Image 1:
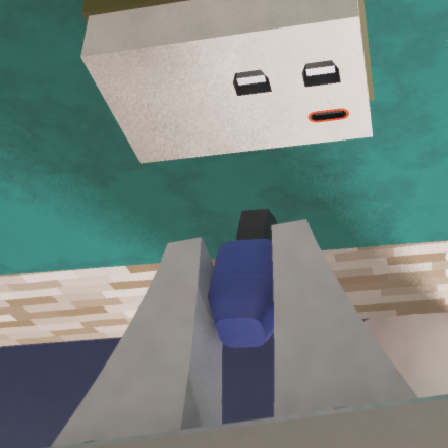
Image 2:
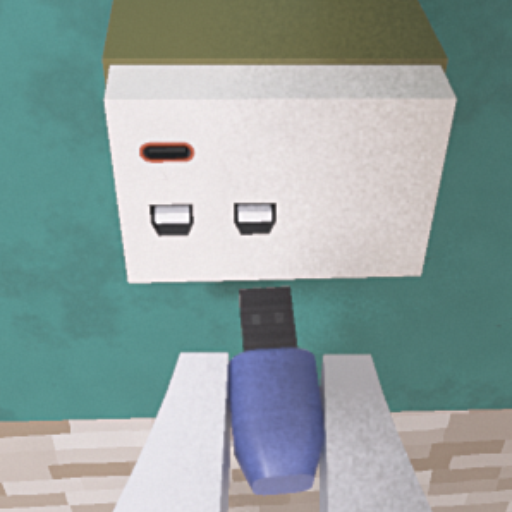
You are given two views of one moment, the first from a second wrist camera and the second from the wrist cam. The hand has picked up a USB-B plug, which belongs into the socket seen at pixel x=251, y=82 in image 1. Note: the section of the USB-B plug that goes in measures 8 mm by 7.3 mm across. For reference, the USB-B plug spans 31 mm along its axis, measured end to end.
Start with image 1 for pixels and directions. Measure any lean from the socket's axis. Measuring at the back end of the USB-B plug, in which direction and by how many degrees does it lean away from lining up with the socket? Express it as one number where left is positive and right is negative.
+6°
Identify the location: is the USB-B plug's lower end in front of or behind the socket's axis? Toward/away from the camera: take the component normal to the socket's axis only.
Behind
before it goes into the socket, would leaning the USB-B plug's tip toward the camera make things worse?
no
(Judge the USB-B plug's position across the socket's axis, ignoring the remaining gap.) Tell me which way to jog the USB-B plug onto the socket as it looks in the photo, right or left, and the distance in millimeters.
Left, 2.1 millimeters
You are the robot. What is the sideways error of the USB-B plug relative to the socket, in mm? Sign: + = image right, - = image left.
+2.1 mm
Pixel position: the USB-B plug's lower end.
[258, 221]
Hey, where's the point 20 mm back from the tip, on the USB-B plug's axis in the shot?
[247, 290]
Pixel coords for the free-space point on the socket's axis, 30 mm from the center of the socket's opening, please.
[248, 191]
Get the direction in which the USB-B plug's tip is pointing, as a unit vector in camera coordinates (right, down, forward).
[0.12, -0.63, 0.76]
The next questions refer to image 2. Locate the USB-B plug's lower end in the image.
[264, 298]
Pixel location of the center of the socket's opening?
[255, 219]
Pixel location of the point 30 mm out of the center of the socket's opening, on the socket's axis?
[264, 324]
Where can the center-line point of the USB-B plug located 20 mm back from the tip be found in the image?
[276, 415]
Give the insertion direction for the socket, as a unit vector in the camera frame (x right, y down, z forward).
[-0.09, -0.70, 0.71]
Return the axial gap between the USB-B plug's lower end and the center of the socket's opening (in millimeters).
32.6 mm
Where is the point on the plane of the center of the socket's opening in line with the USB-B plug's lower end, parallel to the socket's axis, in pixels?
[253, 184]
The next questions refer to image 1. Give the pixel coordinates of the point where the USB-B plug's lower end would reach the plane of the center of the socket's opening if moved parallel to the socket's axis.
[259, 104]
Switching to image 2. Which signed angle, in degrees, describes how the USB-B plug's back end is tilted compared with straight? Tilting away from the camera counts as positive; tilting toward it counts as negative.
+18°
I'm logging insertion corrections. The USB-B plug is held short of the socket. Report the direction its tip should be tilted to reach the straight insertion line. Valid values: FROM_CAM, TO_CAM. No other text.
FROM_CAM
